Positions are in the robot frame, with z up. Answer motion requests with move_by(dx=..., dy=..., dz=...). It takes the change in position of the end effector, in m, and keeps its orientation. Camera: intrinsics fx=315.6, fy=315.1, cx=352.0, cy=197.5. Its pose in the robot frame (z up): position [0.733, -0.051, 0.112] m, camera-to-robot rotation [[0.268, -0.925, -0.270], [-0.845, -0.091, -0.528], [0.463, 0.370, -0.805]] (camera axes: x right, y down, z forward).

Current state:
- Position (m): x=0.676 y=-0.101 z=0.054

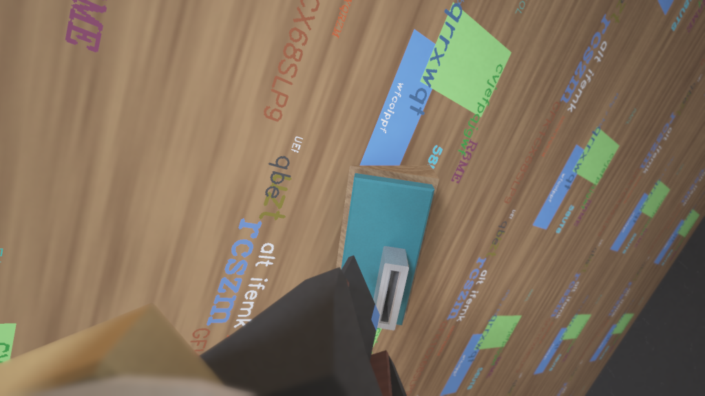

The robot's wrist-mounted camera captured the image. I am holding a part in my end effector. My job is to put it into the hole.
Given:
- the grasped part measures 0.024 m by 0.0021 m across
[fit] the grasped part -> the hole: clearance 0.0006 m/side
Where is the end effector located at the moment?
x=0.676 y=-0.101 z=0.054
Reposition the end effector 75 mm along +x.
move_by(dx=0.075, dy=0.000, dz=0.000)
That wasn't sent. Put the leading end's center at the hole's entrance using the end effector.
move_by(dx=-0.010, dy=-0.018, dz=-0.004)
